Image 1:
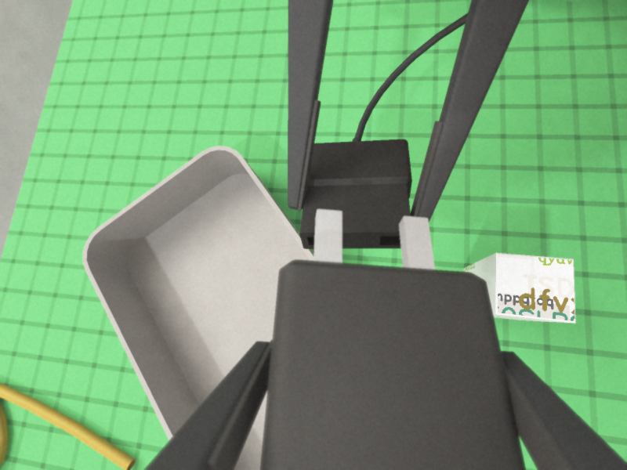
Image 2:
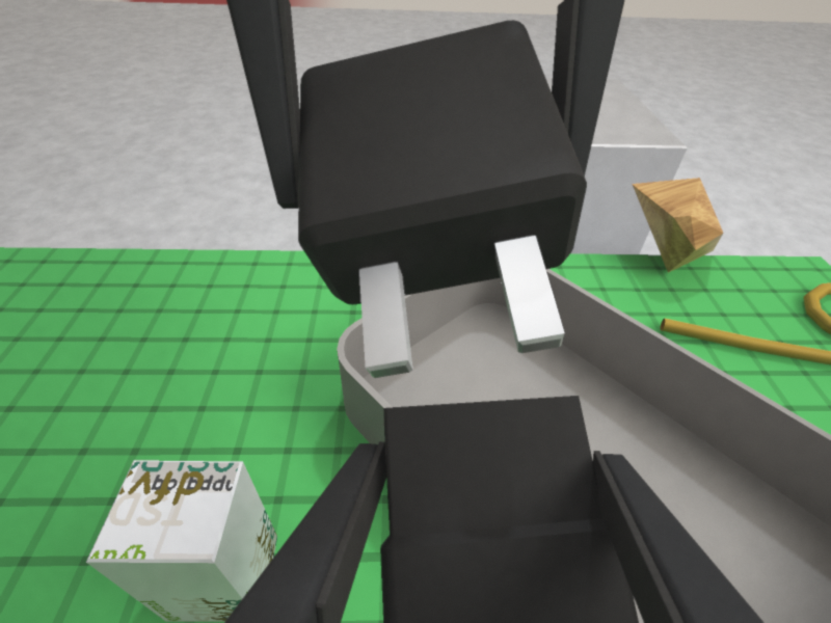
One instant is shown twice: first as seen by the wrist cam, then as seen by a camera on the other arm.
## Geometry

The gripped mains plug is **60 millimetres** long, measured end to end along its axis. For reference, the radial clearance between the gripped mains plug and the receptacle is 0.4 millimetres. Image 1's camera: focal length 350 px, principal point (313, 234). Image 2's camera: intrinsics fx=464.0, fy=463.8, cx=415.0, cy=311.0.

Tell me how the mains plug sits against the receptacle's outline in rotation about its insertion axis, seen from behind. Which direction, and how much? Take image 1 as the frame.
Clockwise, 13 degrees

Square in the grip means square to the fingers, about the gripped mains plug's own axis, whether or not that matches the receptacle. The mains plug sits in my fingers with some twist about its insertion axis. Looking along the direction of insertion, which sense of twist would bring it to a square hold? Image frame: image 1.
Counterclockwise

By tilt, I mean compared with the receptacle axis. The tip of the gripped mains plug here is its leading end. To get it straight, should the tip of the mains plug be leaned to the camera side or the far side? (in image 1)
Lean it 6° to the far side.

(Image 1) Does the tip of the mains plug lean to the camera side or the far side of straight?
It leans to the camera side, by 6°.

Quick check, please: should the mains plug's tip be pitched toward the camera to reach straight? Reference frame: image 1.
No

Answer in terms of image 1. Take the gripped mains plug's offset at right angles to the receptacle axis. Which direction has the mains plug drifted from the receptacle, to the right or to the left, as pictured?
It has drifted to the right.

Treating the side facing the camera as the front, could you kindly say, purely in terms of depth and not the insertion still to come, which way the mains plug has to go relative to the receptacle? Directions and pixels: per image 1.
Toward the back

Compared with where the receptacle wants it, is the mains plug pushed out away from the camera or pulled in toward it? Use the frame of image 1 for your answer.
Pulled in

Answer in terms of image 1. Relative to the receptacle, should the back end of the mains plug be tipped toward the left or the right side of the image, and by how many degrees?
Toward the left side, 2 degrees

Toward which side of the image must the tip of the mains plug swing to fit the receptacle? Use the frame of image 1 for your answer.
Right

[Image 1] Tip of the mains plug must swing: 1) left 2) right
2
